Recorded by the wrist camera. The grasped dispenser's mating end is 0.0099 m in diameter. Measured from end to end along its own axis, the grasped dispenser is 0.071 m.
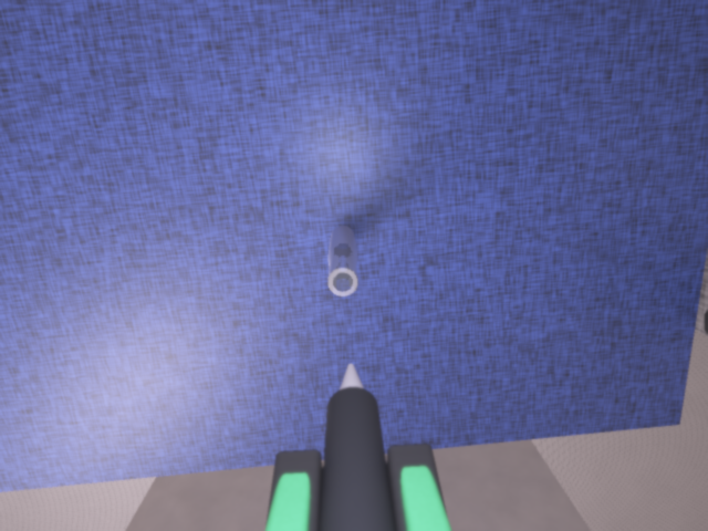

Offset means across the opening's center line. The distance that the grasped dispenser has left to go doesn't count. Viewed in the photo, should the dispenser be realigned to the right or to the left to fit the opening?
Left

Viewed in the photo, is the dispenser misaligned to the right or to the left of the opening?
Right

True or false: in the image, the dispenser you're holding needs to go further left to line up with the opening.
True
